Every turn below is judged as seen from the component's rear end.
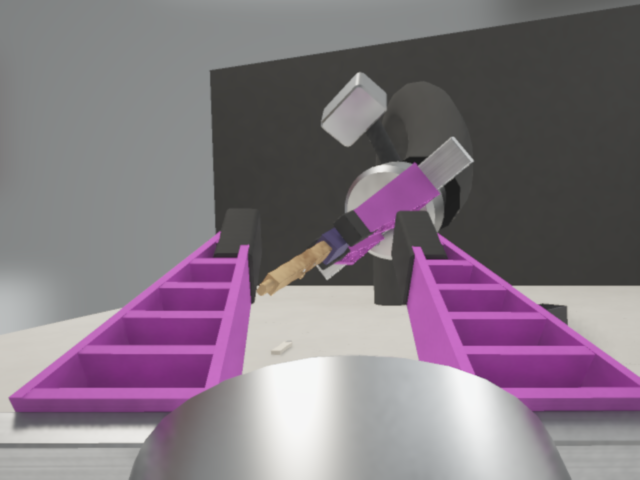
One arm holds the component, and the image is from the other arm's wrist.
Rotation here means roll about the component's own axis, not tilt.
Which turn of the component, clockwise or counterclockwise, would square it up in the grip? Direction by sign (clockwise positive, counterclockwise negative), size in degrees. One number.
-11
